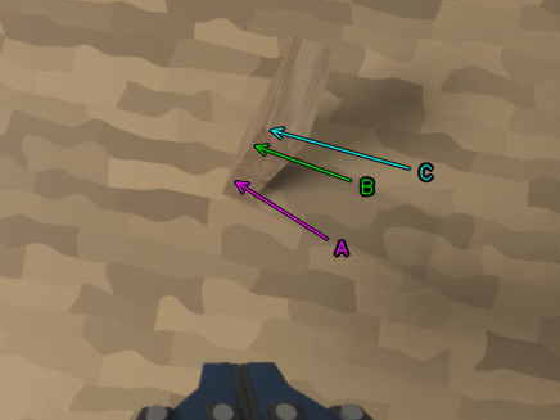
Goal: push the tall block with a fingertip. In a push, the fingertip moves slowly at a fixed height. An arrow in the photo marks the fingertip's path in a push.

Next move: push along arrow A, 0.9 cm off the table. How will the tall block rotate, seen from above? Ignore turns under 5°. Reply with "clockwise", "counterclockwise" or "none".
clockwise
